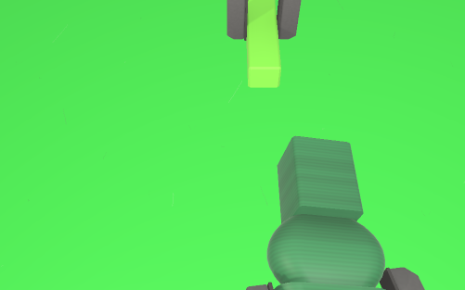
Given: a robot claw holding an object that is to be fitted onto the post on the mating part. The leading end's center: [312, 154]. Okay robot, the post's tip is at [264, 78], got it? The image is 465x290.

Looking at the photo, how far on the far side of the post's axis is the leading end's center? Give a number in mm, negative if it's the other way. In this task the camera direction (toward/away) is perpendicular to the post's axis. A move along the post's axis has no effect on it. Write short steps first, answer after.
Leading end at [312, 154], post at [264, 78]
Gap along the axis ≈ 29.7 mm
Pushed straight on, it lands at [299, 53]
Its miss has a component of 22.0 px nearer to the camera
Scale that way ≈ 2.47 px/mm
Offset = 22.0 / 2.47 = 8.9 mm
Answer: -8.9

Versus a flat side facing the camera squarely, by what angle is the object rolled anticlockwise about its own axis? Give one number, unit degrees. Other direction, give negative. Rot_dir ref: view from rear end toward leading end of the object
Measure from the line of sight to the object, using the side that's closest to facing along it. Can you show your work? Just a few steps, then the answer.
Across its leading end, its midline runs from [284, 151] to [340, 157]
Square to the camera, that would run from [283, 157] to [342, 151]
So it's rolled about 22° clockwise
Answer: -22

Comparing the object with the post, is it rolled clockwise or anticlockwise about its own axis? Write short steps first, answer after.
Across its leading end, its midline runs from [284, 151] to [340, 157]
Matched to the post, that would run from [282, 154] to [342, 154]
So it's rolled about 12° clockwise
Answer: Clockwise

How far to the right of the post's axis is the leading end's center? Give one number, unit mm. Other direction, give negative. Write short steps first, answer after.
Leading end at [312, 154], post at [264, 78]
Gap along the axis ≈ 29.7 mm
Pushed straight on, it lands at [299, 53]
Its miss has a component of 37.4 px to the right
Scale that way ≈ 3.8 px/mm
Offset = 37.4 / 3.8 = 9.8 mm
Answer: +9.8
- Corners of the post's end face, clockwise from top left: [250, 69], [279, 69], [277, 87], [249, 87]
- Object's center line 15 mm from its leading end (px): [321, 220]
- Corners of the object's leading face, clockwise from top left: [292, 134], [351, 141], [330, 172], [276, 166]
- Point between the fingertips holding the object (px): [327, 280]
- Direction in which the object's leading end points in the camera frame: [0.00, -0.72, 0.69]
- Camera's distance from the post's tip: 13.9 cm
